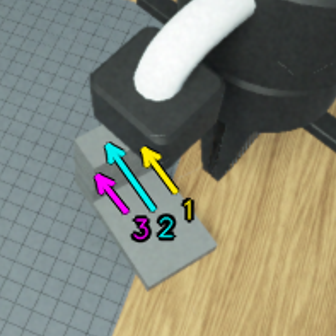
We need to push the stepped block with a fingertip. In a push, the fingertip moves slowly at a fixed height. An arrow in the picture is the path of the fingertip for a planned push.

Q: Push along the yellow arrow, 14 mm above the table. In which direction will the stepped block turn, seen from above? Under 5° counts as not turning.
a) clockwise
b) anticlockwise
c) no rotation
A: b
